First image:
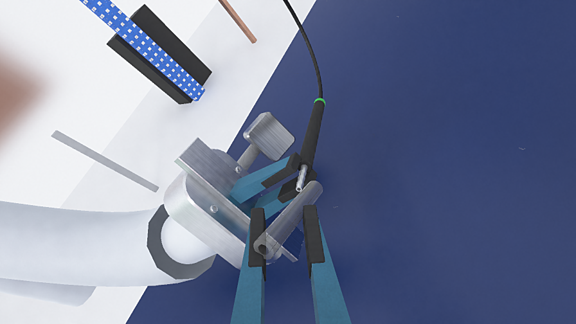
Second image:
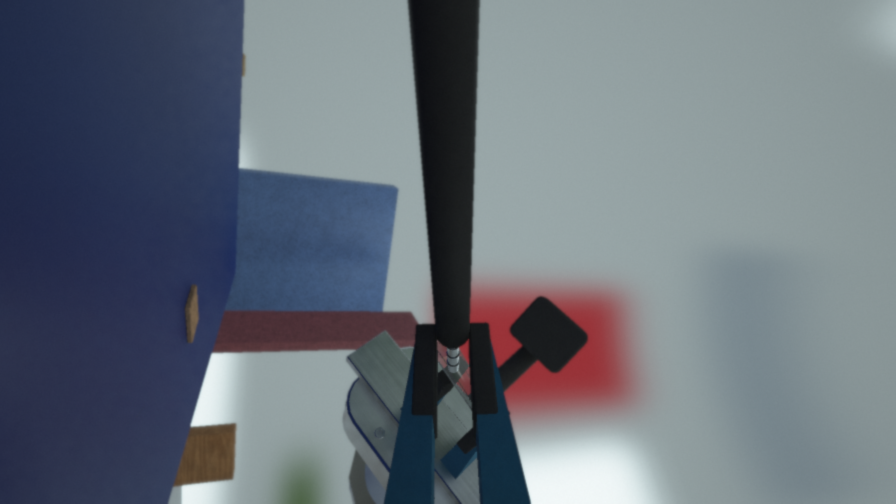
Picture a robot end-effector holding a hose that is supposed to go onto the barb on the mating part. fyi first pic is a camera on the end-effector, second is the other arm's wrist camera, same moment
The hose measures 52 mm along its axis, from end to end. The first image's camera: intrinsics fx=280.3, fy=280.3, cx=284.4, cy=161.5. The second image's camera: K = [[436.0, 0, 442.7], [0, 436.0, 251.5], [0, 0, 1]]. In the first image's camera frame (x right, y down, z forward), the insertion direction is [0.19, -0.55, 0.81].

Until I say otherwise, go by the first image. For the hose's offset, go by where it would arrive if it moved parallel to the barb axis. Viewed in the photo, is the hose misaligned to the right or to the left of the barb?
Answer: Right
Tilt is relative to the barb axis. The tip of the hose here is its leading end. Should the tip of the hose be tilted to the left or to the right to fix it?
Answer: The tip should be tilted to the left.
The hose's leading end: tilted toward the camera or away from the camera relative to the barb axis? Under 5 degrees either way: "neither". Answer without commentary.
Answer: Away
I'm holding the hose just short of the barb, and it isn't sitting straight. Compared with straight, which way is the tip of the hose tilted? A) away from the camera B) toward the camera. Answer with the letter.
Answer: A
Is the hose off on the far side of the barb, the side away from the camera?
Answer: No
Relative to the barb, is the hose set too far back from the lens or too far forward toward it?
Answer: Too far forward toward the lens, 4.4 mm.
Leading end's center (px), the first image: [315, 187]
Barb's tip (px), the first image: [298, 189]
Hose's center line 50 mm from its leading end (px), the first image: [266, 246]
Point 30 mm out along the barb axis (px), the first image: [288, 232]
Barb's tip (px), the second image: [453, 368]
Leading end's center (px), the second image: [442, 345]
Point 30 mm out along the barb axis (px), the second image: [454, 405]
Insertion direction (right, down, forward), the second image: [-0.03, -0.65, -0.76]
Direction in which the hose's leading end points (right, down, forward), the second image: [-0.34, -0.67, -0.66]
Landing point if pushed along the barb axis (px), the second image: [442, 343]
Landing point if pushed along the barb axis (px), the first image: [315, 186]
